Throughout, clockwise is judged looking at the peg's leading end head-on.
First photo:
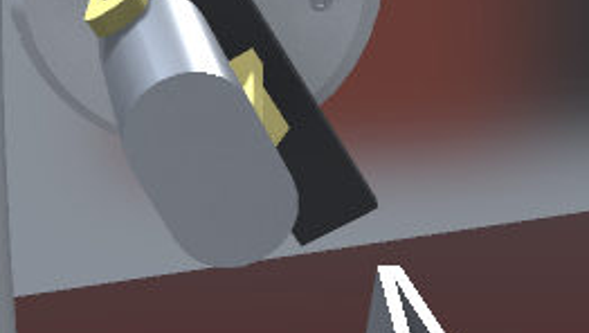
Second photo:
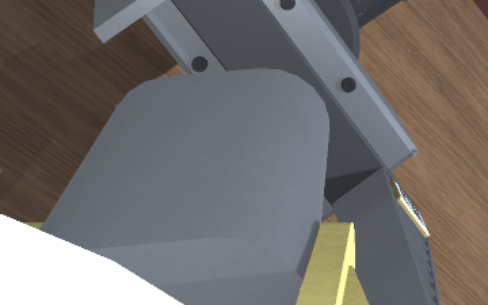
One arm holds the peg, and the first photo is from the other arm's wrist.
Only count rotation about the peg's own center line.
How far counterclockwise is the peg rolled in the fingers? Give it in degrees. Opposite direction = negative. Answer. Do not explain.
-4
